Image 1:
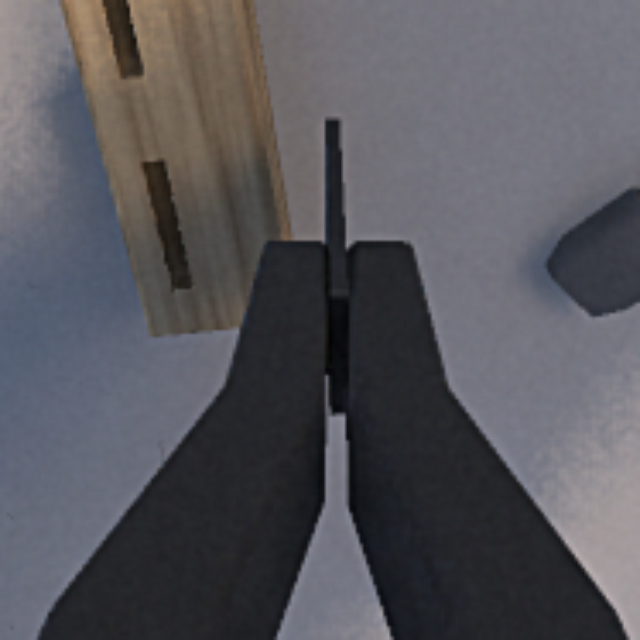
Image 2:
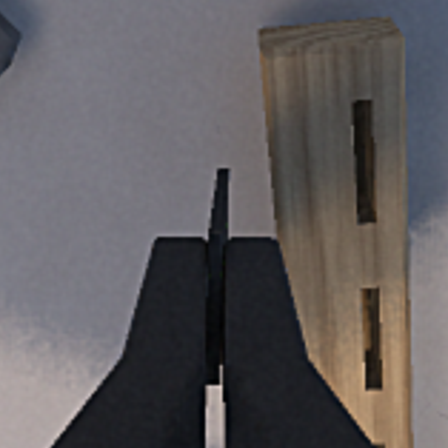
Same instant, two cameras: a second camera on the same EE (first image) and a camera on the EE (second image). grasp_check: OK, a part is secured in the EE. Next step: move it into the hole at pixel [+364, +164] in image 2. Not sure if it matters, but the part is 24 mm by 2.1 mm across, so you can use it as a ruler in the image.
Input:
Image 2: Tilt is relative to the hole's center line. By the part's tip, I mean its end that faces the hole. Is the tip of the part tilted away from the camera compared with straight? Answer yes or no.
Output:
yes

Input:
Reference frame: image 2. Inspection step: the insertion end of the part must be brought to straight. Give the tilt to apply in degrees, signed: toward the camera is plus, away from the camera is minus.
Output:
9°

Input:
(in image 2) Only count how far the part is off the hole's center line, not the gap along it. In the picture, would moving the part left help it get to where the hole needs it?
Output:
No

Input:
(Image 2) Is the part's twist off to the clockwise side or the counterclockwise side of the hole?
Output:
clockwise

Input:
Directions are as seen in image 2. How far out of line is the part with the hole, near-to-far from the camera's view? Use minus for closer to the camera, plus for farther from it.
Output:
+8 mm

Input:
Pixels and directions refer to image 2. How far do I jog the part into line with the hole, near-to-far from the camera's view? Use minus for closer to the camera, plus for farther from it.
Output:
-8 mm
